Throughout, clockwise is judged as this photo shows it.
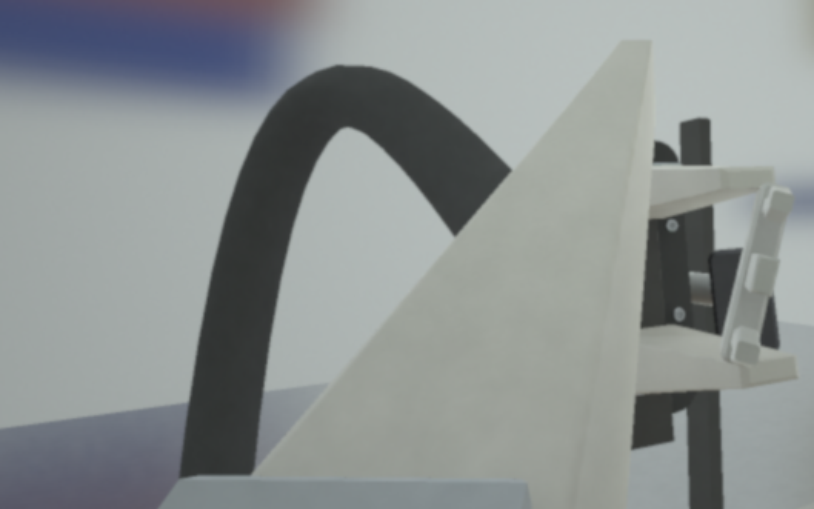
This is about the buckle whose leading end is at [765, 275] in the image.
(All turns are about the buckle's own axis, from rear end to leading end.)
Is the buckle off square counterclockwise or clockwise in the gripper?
clockwise
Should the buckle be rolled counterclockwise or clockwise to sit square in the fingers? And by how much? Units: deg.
counterclockwise, 20°
